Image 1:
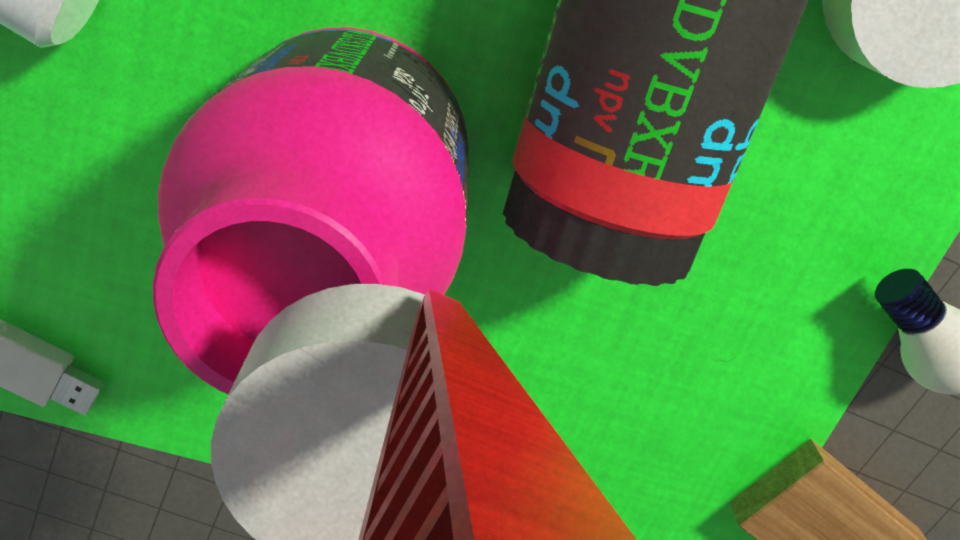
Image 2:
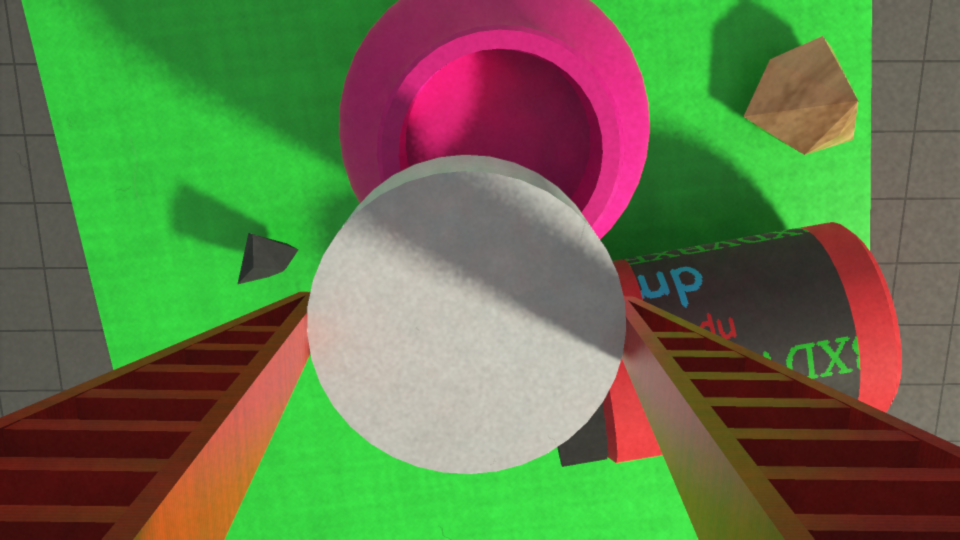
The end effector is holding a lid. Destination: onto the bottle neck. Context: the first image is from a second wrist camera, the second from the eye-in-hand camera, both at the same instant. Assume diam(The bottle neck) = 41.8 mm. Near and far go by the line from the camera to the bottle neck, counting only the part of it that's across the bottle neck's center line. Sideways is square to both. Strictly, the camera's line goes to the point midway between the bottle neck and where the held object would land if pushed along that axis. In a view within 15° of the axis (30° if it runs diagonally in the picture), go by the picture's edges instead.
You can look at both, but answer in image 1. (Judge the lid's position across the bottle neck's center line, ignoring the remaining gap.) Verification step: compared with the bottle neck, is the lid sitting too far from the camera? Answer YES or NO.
YES

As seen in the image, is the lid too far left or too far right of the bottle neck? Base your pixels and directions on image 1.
Too far right

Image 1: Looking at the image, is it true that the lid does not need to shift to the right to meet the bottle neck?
Yes

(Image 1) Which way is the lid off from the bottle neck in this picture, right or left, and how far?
Right, 22 mm
